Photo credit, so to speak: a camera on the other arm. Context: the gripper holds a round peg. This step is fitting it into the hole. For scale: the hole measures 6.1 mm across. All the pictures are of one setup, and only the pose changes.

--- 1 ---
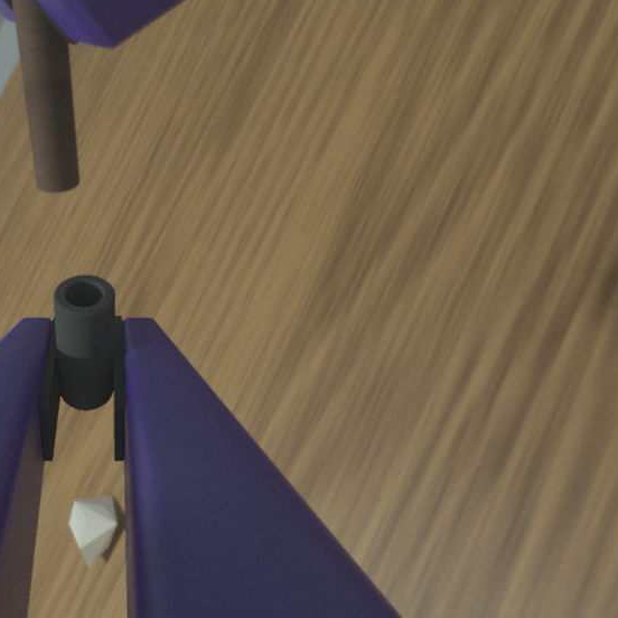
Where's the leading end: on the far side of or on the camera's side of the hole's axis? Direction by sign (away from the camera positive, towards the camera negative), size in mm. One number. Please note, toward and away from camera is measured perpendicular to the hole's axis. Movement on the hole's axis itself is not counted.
-1.9
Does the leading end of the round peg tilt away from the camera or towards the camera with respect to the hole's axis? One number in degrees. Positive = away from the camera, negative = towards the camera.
-2

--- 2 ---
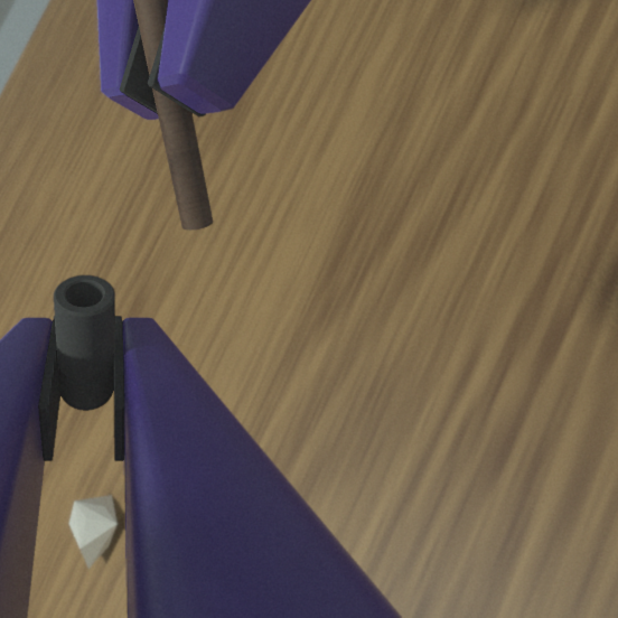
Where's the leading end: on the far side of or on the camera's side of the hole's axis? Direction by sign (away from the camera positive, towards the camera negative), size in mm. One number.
17.2
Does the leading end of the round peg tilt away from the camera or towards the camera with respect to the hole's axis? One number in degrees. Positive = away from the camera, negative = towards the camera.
-15
